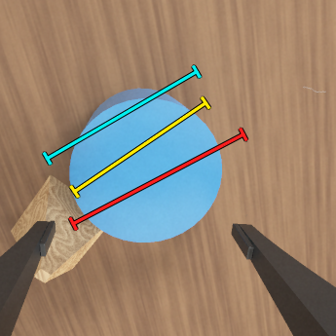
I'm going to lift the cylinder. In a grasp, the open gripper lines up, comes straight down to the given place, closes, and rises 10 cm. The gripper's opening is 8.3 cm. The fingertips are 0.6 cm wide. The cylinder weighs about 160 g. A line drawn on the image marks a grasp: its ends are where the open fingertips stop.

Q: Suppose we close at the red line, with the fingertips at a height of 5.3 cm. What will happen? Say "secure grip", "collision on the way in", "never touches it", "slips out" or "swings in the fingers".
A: never touches it
